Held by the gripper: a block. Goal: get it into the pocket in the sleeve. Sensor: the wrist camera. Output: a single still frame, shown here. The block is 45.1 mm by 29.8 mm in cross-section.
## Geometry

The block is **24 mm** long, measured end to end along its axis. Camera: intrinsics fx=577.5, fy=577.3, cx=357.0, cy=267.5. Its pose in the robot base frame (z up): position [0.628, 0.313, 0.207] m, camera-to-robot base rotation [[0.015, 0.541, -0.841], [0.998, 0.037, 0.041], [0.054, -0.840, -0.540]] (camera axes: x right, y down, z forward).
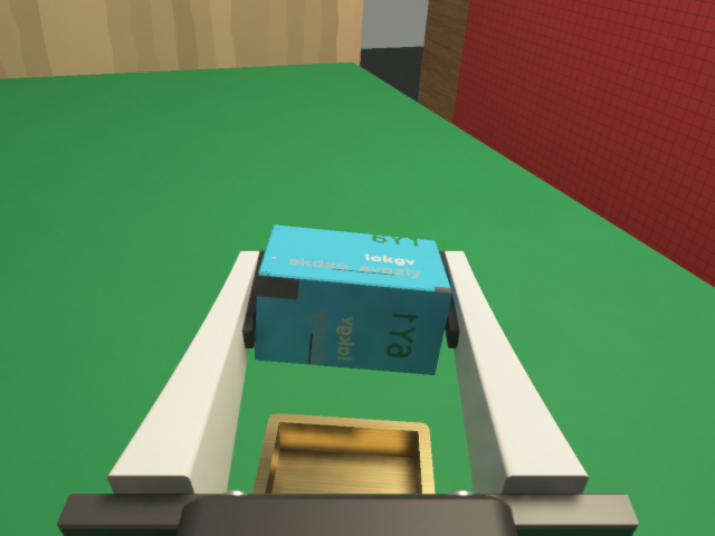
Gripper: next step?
Tilt the block's top 3° to the left and 7° nearer to the camera, pivoting on its lower end. Roll it 2° clockwise, as seen from its top. Move the block 2.4 mm to the right and 5.9 mm nearer to the camera. Then guide it straight in.
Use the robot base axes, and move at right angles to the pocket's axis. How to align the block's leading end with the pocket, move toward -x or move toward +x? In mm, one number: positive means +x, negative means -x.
6.0
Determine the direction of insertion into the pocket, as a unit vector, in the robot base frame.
[0.00, 0.00, -1.00]
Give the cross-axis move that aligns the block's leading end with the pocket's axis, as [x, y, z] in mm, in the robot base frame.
[6.0, 2.1, 0.0]
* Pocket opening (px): [346, 464]
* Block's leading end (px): [345, 335]
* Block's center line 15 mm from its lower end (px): [351, 287]
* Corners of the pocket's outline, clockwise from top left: [279, 421], [418, 431], [424, 514], [262, 504]
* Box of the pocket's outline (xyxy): [262, 421, 424, 514]
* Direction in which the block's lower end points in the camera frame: [-0.11, 0.89, 0.44]
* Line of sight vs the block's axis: 57°
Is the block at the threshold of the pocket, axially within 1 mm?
No
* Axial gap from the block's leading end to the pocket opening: 45.9 mm
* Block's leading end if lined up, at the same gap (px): [353, 350]
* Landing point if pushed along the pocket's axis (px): [339, 448]
